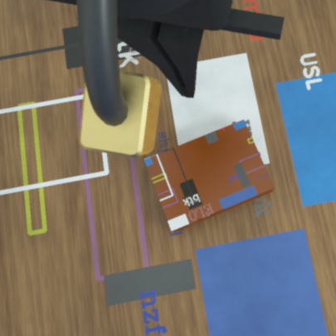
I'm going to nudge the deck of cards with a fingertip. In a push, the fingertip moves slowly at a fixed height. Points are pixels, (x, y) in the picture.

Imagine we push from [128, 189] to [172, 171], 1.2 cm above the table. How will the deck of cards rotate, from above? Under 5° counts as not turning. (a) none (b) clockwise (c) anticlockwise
b

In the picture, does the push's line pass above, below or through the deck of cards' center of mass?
Above it

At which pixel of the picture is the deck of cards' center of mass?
[209, 175]

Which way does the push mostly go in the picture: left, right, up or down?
right
